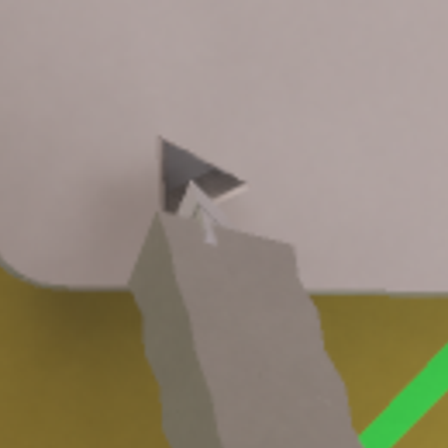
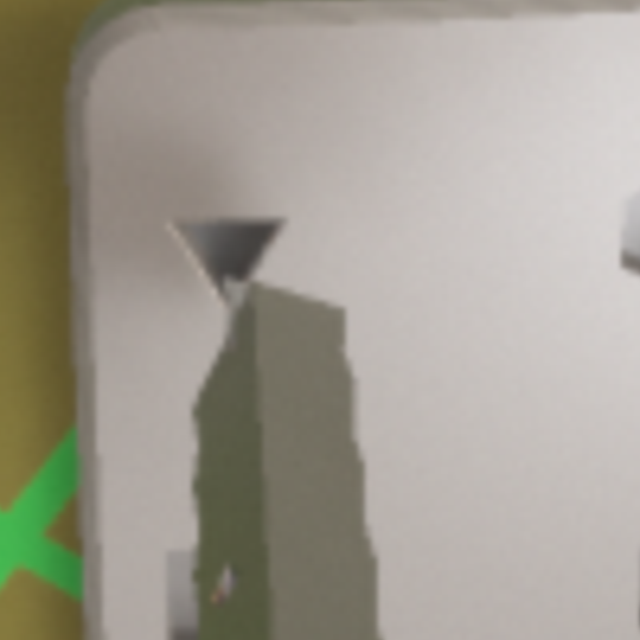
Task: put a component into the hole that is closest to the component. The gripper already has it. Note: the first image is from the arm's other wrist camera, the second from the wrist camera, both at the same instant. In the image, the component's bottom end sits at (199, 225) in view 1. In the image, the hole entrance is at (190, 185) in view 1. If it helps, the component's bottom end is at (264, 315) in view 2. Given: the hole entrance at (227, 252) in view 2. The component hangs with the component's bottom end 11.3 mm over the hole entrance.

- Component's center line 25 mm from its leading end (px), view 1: (251, 396)
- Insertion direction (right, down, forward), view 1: [0.00, -0.65, 0.76]
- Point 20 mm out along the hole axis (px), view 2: (234, 341)
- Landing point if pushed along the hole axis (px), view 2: (259, 267)
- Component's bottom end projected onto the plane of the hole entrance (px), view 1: (204, 160)
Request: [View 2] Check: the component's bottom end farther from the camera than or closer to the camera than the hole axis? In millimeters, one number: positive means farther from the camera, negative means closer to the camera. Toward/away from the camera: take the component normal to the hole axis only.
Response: +2
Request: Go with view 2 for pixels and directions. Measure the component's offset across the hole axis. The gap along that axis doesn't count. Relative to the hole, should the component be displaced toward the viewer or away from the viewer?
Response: Toward the viewer
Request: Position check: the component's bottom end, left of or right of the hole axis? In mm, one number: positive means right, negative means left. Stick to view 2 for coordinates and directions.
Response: +2
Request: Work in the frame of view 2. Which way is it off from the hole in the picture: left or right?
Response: Right
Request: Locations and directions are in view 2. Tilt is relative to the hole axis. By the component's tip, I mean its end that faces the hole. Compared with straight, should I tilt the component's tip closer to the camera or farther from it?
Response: Farther from the camera.
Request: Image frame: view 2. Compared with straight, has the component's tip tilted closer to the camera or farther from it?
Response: Closer to the camera.
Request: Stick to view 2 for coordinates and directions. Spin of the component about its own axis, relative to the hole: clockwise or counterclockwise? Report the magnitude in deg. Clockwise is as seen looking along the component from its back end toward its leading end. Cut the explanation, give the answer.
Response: Clockwise, 21.7°
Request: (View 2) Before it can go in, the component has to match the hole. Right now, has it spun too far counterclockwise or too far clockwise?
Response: clockwise
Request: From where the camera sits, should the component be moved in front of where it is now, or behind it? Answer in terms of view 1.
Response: behind
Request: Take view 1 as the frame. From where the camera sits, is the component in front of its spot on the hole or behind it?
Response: in front
